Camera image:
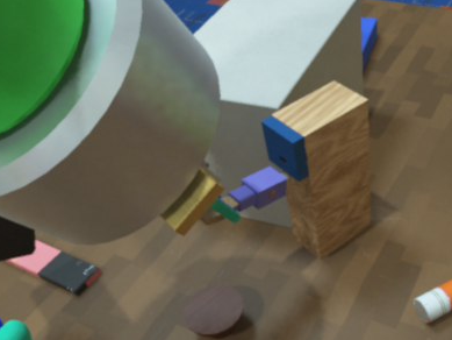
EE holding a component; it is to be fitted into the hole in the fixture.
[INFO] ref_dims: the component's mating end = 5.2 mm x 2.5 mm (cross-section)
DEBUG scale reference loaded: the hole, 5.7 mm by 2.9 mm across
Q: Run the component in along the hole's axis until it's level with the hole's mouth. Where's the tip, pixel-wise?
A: (286, 176)
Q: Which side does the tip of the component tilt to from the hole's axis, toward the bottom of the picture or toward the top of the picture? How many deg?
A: Down, 4 deg
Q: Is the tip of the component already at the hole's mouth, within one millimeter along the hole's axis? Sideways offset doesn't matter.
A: Yes
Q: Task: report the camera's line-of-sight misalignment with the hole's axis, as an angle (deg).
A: 65 deg
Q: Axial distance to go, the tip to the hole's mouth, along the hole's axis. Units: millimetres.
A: 0 mm
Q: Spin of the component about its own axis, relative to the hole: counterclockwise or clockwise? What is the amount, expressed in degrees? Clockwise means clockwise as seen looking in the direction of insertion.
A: Can't tell exactly from this view: somewhere between 44 deg clockwise and 7 deg counterclockwise. A closer look or another angle would help.
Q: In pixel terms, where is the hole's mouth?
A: (283, 160)
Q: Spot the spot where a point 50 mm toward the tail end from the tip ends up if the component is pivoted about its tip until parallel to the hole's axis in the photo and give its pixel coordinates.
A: (202, 227)
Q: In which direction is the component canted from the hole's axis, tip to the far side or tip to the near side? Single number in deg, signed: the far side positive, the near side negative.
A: 9
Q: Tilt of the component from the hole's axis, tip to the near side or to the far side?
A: Far side
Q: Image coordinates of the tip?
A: (285, 177)
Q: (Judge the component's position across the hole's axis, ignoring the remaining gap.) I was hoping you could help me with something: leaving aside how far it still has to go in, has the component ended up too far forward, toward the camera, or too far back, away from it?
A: back
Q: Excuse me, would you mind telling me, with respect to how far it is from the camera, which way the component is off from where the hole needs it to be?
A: Too far from the camera
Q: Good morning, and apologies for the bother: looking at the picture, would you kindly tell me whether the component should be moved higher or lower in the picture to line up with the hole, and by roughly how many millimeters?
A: Higher, by 8 mm
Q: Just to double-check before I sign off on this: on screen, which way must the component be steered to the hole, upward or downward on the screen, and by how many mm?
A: Upward, 8 mm
